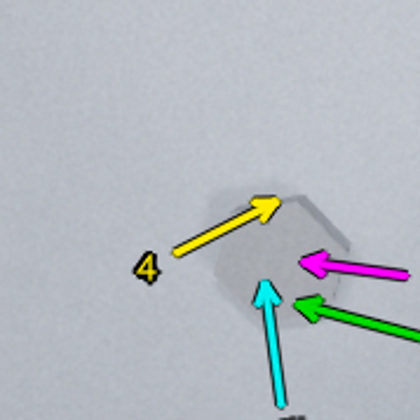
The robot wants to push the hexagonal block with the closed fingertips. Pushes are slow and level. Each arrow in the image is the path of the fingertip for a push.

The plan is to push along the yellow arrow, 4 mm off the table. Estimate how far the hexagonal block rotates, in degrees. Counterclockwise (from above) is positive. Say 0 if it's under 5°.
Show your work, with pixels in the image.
The push goes from (176, 252) to (275, 202).
In the image, it goes mostly right.
The center of mass is at (283, 259).
The push's line passes above the center of mass.
Pushing right, above the center of mass, turns it clockwise.
Answer: -27
